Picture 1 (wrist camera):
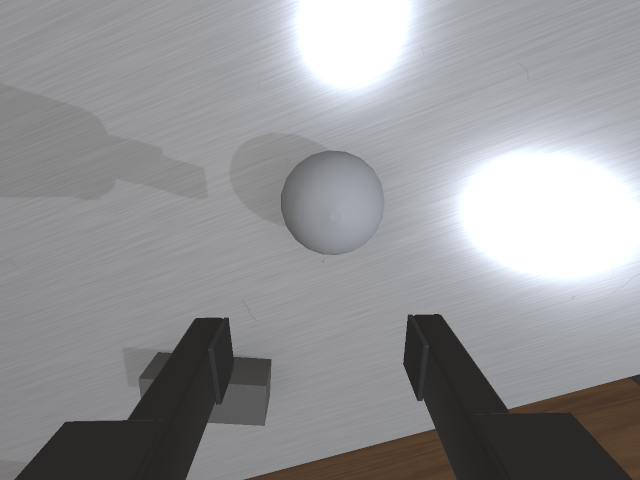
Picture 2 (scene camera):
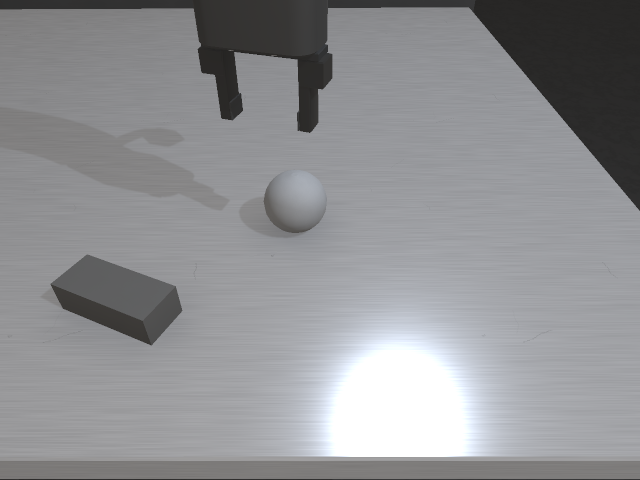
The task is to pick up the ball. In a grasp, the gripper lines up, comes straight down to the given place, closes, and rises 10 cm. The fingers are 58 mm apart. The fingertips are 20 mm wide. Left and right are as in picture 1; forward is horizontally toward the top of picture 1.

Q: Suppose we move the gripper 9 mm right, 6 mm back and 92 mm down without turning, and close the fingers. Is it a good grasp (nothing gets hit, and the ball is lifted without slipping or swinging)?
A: No.

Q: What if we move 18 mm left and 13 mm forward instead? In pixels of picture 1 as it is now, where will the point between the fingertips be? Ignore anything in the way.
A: (262, 306)
